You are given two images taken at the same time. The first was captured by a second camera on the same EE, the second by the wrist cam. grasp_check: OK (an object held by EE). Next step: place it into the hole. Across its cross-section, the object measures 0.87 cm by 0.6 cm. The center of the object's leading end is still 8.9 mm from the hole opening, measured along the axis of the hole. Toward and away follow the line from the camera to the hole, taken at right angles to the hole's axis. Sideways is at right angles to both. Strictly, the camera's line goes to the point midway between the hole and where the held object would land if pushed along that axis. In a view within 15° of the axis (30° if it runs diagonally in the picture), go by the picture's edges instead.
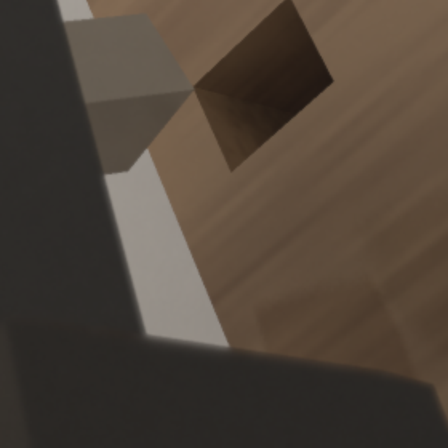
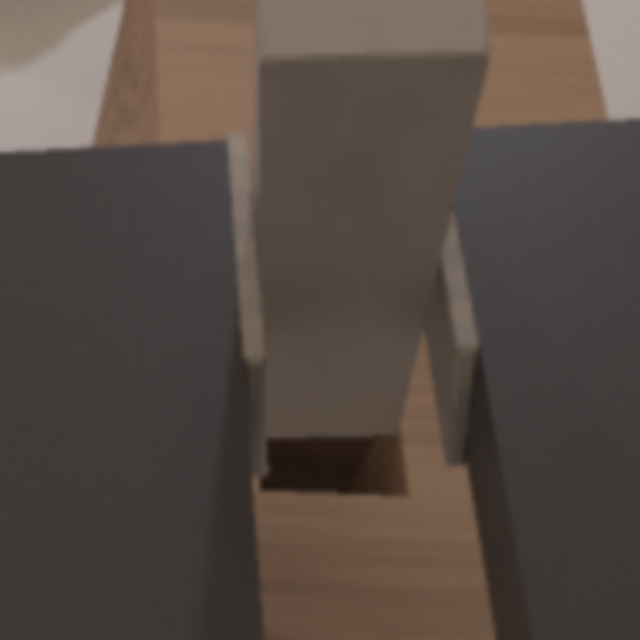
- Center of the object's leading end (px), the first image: x=139, y=92
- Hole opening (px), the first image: x=260, y=84
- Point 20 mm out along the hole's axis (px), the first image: x=21, y=19
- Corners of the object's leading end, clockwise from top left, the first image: x=148, y=13, x=196, y=89, x=130, y=171, x=86, y=96
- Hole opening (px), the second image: x=329, y=442
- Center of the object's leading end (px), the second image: x=324, y=388
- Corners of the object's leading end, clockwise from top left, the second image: x=252, y=343, x=391, y=340, x=397, y=435, x=255, y=439
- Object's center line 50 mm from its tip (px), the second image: x=366, y=25
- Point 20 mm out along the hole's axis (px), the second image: x=405, y=282
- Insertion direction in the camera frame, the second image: [-0.17, 0.65, 0.74]
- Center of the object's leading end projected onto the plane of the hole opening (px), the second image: x=294, y=455
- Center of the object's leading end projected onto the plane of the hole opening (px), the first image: x=241, y=119

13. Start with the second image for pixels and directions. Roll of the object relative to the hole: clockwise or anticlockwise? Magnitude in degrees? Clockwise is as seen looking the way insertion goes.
0°

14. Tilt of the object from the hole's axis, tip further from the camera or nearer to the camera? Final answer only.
Further

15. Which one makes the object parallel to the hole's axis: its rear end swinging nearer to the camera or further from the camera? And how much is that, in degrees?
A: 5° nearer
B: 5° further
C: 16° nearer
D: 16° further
D

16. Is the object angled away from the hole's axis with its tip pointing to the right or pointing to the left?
Right

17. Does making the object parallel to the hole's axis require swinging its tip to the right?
No

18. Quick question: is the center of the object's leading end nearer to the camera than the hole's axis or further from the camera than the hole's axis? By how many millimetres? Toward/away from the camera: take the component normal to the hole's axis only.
Nearer, 2.1 mm

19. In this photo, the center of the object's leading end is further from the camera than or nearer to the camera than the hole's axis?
Nearer
